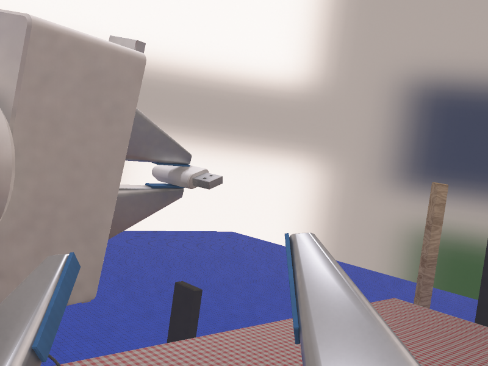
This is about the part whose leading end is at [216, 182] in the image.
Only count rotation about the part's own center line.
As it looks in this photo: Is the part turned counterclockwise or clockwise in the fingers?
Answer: Counterclockwise
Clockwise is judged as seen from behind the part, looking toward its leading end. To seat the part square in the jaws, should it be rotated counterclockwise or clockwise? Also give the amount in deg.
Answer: Counterclockwise, 17.8°
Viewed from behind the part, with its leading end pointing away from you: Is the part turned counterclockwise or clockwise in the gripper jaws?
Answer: Clockwise
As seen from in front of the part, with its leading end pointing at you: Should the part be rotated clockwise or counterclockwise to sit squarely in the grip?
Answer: Clockwise
